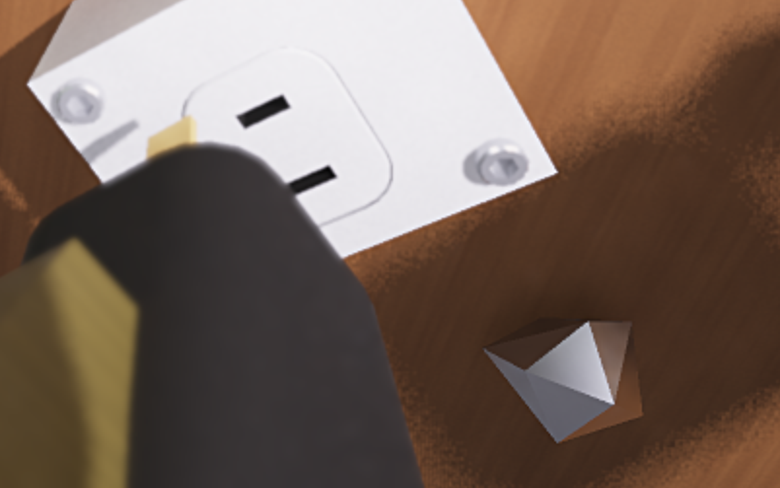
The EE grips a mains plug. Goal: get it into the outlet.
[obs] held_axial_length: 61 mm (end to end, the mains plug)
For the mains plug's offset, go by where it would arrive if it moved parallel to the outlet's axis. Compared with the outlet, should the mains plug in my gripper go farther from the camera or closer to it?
It should go farther from the camera.

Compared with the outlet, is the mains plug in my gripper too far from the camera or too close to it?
It's too close to the camera.

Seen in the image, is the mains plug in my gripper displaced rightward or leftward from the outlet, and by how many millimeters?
Leftward, 11.0 mm

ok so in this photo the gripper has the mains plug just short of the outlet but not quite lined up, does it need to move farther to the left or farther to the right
farther to the right

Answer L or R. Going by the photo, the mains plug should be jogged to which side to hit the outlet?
R

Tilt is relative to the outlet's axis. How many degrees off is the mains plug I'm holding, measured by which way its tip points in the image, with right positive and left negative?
-3.6°
